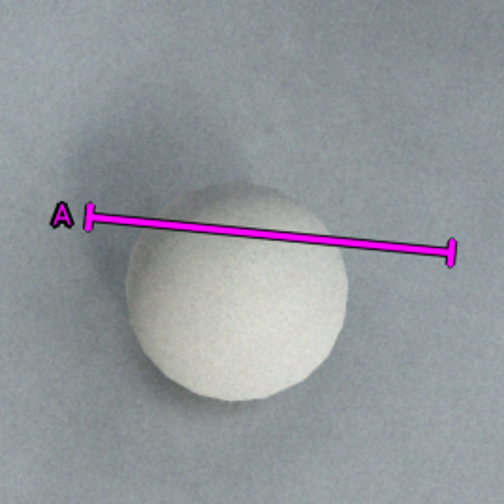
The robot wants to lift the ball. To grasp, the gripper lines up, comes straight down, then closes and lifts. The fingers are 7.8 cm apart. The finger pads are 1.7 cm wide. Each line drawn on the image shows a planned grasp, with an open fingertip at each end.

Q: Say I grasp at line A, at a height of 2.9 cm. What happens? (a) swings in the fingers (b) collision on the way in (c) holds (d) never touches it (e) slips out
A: c
